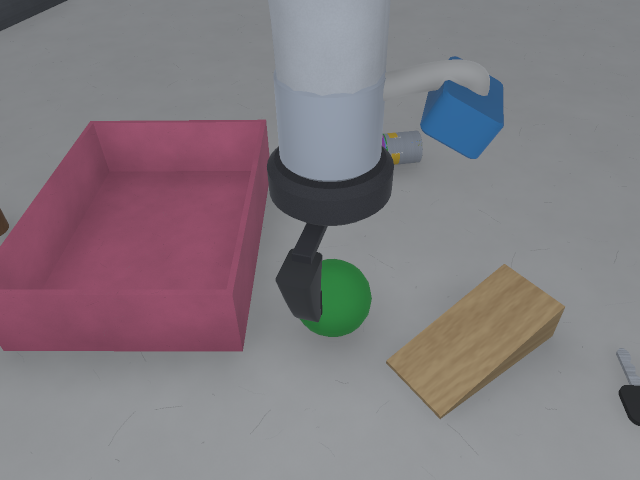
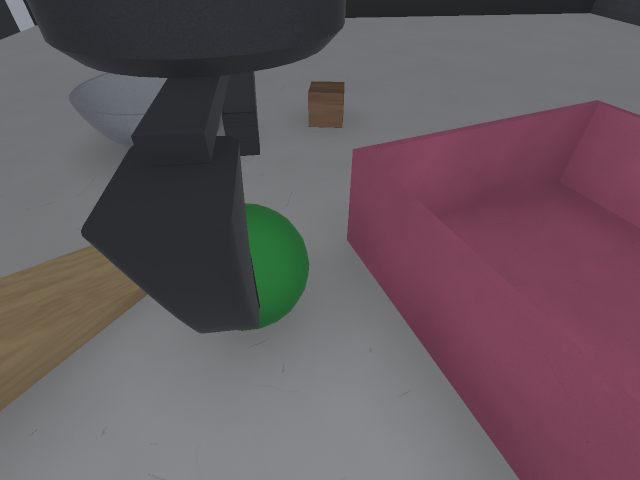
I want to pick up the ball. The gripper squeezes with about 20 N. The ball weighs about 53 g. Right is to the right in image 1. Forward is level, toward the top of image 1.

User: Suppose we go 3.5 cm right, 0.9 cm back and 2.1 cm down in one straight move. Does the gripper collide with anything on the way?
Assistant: No.
